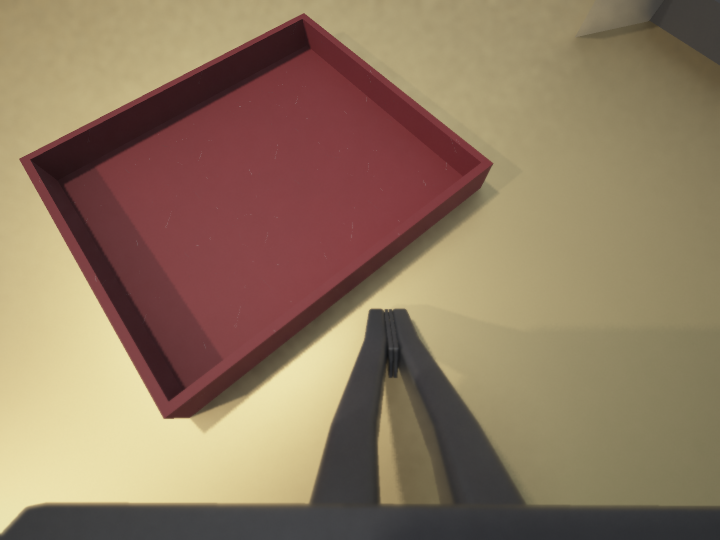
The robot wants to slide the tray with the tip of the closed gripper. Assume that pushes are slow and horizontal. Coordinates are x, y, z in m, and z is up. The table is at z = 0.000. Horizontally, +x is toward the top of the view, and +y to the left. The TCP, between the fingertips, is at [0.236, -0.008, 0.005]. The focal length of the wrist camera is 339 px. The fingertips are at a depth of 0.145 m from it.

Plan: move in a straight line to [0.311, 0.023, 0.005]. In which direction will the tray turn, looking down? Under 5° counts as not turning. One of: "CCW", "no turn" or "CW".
CCW

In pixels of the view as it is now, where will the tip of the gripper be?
[323, 178]

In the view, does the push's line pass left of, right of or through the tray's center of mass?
Right of it
